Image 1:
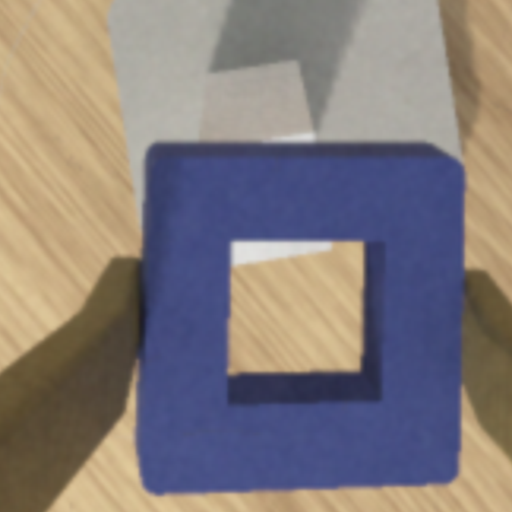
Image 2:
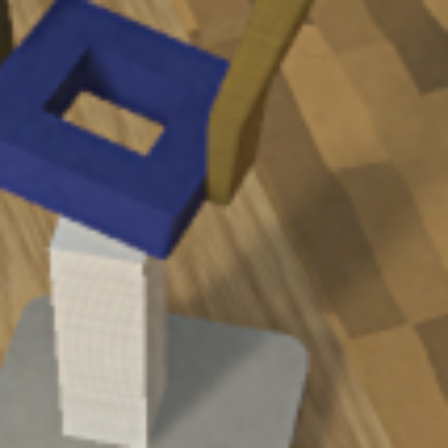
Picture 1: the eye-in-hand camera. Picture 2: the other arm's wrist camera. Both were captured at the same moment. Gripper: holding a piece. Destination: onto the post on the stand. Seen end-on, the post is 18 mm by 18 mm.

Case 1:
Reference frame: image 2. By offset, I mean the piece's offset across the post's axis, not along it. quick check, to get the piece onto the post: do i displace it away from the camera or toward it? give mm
away from the camera, 5.8 mm
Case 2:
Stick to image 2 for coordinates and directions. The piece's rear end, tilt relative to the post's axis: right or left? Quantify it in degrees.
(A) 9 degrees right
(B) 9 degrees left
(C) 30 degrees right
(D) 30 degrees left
A
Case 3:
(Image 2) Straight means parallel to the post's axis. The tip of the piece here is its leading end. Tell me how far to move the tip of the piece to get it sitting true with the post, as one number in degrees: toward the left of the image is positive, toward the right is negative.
-9°
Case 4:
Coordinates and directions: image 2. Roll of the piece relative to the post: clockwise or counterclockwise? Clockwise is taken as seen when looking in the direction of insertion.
clockwise
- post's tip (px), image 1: (264, 200)
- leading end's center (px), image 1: (290, 295)
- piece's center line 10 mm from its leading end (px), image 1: (305, 319)
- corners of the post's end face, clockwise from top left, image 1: (197, 150), (313, 132), (332, 249), (215, 268)
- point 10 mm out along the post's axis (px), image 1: (265, 220)
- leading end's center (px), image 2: (108, 145)
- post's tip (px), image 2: (107, 221)
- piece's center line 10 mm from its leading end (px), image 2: (116, 102)
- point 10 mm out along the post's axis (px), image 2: (106, 183)
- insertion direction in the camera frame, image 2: [-0.01, 0.62, 0.79]
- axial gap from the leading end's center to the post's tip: 25.5 mm
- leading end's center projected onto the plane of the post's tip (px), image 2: (112, 244)
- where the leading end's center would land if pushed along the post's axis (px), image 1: (284, 233)
